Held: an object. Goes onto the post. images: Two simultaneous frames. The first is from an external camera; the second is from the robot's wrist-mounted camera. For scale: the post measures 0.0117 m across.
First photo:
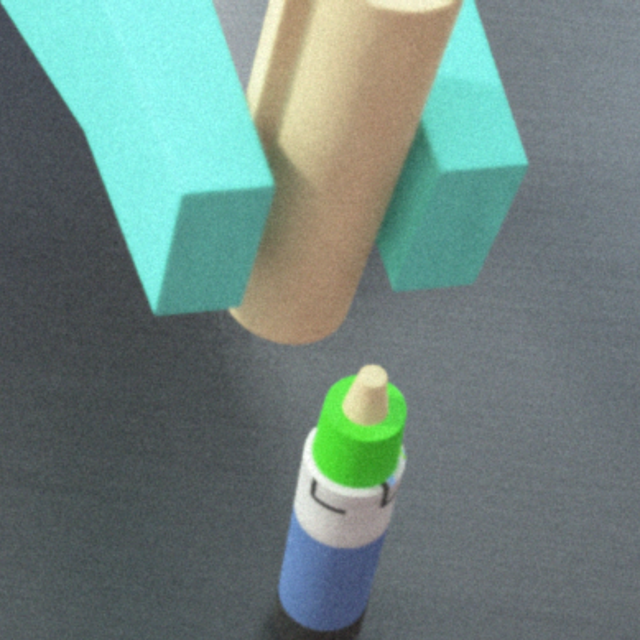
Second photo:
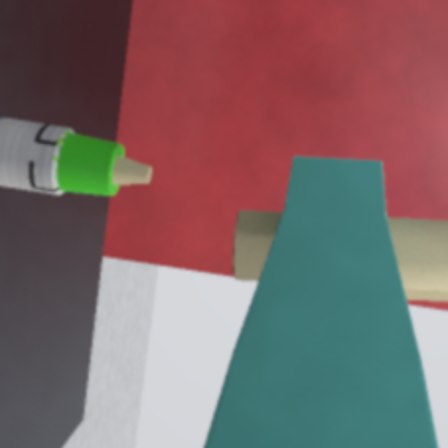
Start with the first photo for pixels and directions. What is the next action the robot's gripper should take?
Swing the object's tail end 6 degrees left, pivoting on its leading end. Shift the object 12.2 mm right and 5.8 mm away from the camera. Then push it straight on.
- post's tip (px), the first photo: (373, 375)
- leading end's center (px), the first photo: (285, 293)
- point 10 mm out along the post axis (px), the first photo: (384, 324)
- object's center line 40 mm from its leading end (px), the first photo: (371, 26)
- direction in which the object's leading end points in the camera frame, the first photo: [-0.14, 0.49, 0.86]
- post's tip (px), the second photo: (149, 175)
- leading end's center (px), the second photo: (237, 245)
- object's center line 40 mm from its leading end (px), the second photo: (427, 254)
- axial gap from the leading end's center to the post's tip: 19.0 mm
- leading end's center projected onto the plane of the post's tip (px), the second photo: (147, 230)
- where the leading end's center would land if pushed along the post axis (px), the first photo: (270, 394)

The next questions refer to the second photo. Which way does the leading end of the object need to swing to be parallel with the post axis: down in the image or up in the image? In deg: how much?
up, 6 degrees

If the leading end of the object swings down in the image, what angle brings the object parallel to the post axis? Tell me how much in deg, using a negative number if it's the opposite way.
-6

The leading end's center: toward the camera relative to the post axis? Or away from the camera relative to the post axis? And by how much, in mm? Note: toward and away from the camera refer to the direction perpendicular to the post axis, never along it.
away, 7.4 mm

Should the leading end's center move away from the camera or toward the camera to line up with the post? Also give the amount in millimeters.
toward, 7.4 mm
